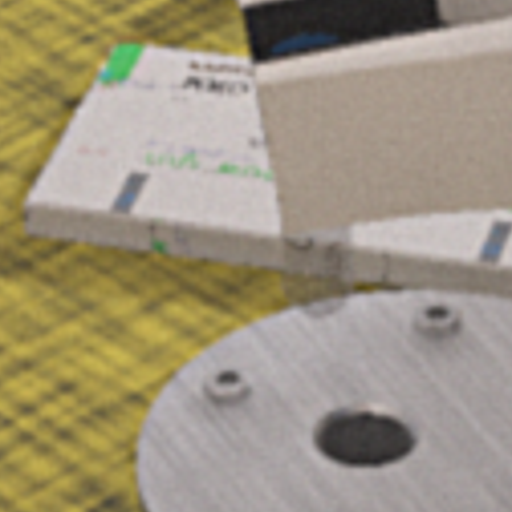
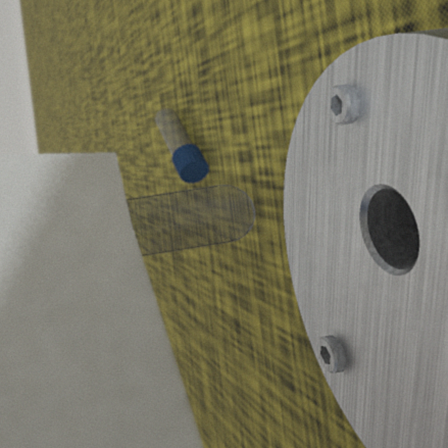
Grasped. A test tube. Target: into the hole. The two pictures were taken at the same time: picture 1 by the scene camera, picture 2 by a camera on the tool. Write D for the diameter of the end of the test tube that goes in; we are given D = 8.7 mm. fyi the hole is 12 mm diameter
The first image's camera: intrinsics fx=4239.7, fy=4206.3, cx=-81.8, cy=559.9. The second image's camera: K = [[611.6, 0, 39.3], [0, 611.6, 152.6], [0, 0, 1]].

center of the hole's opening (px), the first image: [365, 435]
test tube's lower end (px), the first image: [317, 308]
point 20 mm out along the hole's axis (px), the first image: [364, 308]
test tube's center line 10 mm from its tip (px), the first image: [316, 244]
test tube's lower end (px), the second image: [252, 209]
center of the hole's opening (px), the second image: [387, 229]
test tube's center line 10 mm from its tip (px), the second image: [187, 219]
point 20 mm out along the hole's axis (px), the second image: [257, 247]
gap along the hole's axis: 19 mm
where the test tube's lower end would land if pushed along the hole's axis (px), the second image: [370, 193]
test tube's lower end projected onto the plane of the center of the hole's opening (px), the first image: [320, 427]
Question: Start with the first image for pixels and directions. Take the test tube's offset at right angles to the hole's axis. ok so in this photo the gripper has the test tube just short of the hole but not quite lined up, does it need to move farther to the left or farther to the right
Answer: farther to the right
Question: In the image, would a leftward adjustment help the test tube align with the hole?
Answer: No
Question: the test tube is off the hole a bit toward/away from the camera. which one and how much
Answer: away, 2 mm
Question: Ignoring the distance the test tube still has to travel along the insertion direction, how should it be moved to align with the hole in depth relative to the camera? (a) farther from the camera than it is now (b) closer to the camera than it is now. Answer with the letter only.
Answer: b
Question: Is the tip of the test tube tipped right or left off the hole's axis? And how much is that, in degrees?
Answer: 0 degrees
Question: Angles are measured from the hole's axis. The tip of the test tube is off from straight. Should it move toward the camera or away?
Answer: toward
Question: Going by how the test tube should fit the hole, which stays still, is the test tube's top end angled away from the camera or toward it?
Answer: The top end is angled 2 degrees toward the camera.
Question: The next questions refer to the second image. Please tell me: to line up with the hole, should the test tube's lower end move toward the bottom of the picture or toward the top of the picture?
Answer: down
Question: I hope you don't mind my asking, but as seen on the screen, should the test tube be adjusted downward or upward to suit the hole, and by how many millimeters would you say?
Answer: Downward, 6 mm
